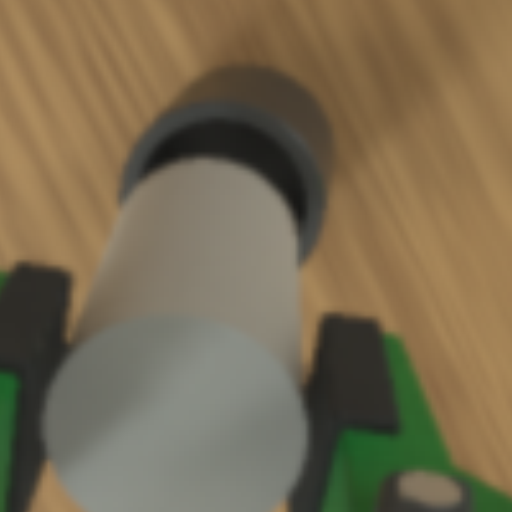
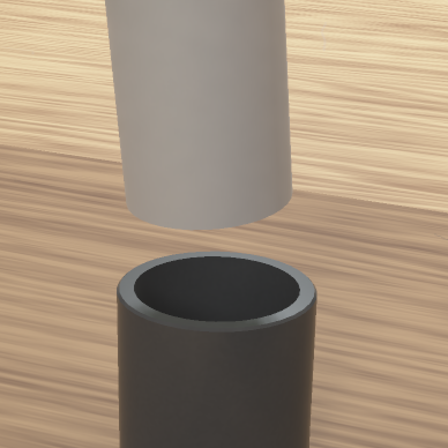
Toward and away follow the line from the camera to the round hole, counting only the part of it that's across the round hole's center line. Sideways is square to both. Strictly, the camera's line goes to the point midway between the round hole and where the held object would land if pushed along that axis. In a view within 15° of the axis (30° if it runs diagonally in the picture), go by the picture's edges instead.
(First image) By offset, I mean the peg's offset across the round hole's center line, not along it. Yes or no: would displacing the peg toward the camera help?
Yes
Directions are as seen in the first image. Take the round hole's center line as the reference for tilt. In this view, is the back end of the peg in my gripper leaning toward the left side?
No
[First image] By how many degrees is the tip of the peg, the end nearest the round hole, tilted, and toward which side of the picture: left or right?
5.3° to the left
